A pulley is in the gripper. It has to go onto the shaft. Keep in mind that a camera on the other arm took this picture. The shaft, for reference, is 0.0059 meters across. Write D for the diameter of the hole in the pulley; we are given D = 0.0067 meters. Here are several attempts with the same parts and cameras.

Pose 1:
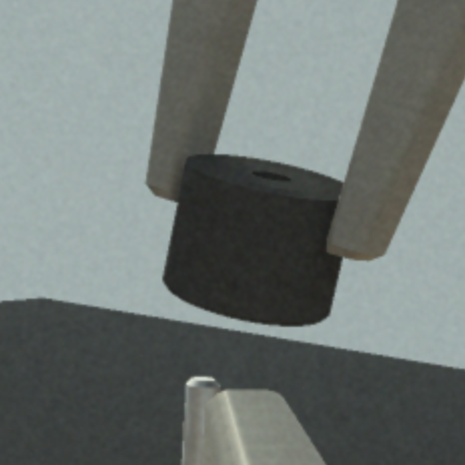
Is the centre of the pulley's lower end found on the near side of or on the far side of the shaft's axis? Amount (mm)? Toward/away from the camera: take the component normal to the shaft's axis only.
4.6 mm to the far side

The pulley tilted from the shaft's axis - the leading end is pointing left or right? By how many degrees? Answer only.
8.4 deg left
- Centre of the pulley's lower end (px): (245, 298)
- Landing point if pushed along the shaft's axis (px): (240, 376)
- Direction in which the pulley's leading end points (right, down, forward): [-0.17, 0.95, 0.26]
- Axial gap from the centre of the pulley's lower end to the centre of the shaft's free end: 13.6 mm

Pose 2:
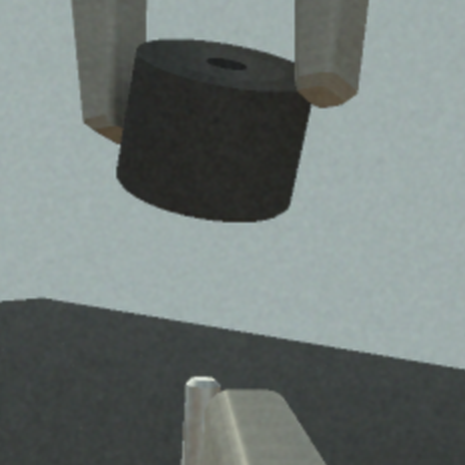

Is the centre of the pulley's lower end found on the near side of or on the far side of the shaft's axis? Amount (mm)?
4.0 mm to the near side

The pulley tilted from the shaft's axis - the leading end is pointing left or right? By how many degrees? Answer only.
7.4 deg left
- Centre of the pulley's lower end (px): (202, 191)
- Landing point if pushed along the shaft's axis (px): (191, 382)
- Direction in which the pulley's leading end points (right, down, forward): [-0.14, 0.92, 0.37]
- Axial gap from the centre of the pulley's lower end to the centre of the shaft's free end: 32.1 mm

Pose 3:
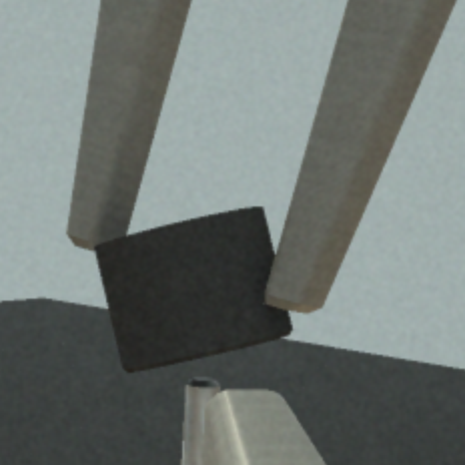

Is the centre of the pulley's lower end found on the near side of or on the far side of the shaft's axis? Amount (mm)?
3.7 mm to the near side

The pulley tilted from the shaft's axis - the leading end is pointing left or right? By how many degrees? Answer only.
16.6 deg right
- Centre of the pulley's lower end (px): (208, 354)
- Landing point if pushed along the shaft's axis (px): (206, 382)
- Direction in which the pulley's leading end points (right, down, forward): [0.23, 0.97, -0.05]
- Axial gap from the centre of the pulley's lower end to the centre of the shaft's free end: 4.9 mm
